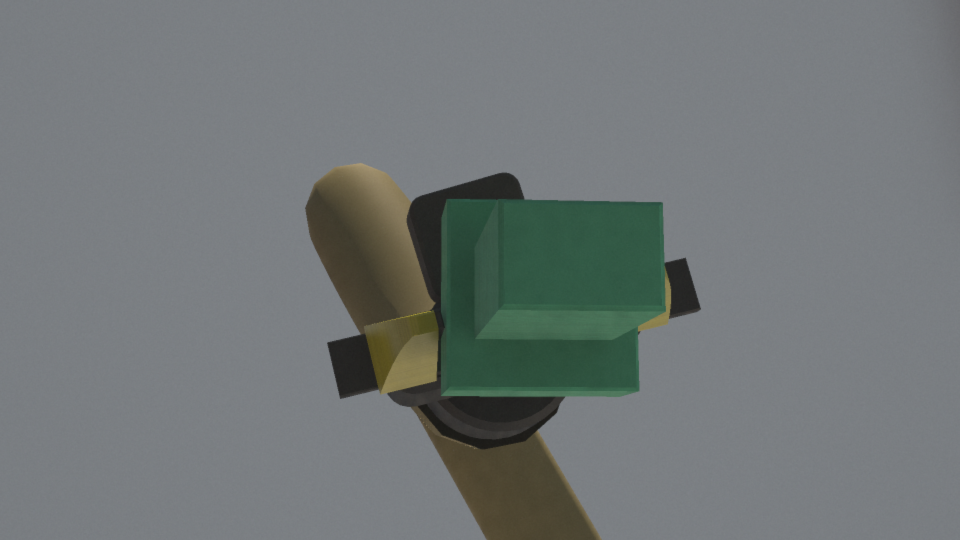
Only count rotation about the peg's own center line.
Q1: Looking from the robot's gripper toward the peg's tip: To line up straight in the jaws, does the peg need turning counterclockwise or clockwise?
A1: clockwise
